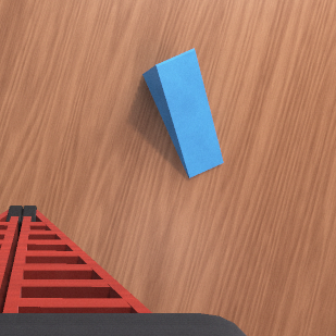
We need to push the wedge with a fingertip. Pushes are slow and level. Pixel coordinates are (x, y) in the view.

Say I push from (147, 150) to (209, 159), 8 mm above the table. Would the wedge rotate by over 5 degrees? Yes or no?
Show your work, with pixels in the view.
In the view, it goes mostly right.
The center of mass is at (181, 101).
The push's line passes below the center of mass.
Pushing right, below the center of mass, turns it counterclockwise.
Answer: Yes
